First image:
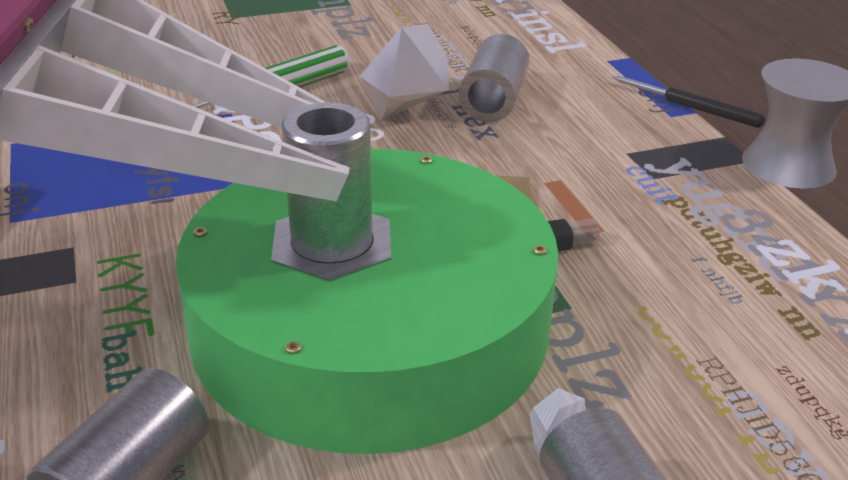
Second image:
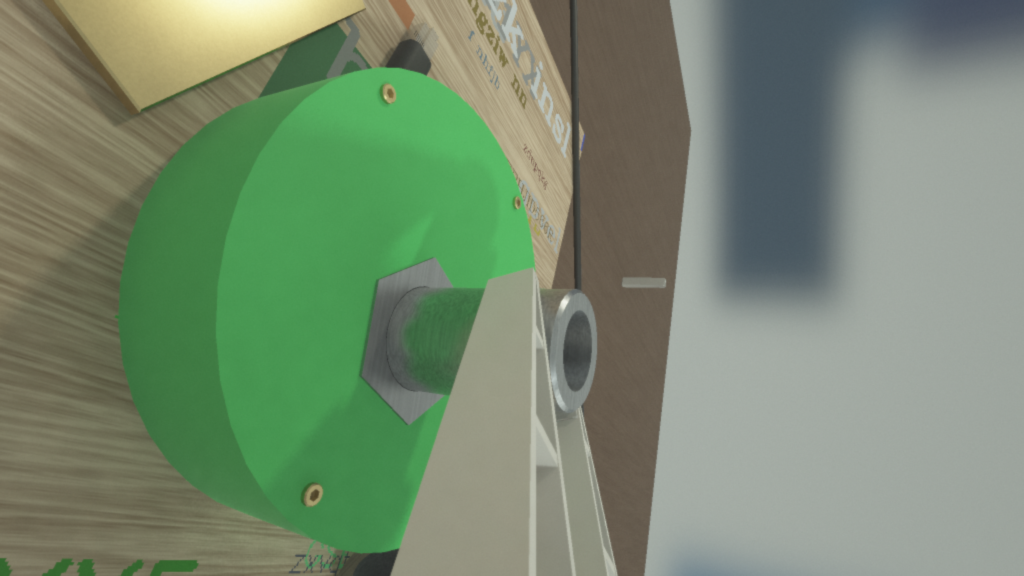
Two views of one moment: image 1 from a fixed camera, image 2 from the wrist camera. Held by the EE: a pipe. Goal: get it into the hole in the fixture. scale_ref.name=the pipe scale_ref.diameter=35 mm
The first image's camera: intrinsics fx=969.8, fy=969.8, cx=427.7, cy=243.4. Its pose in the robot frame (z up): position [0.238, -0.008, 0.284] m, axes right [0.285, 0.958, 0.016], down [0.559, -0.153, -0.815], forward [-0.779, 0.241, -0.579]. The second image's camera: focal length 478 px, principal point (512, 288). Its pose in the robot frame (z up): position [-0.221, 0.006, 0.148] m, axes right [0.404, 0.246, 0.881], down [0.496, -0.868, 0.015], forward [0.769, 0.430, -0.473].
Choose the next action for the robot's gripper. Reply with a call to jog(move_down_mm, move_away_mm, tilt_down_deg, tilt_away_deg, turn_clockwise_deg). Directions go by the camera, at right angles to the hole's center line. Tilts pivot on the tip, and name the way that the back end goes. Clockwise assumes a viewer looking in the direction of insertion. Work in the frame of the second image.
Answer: jog(0.0, 0.2, 0, 0, 0)
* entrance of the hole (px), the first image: (332, 238)
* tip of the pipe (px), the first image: (331, 238)
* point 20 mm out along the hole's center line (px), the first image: (330, 199)
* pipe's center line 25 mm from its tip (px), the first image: (329, 188)
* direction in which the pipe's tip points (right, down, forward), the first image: [-0.01, 0.82, 0.57]
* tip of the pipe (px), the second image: (422, 338)
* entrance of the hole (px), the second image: (422, 338)
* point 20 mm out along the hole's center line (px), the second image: (471, 342)
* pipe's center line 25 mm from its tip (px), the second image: (485, 343)
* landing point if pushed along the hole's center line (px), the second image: (422, 338)
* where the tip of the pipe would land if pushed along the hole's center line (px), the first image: (331, 238)
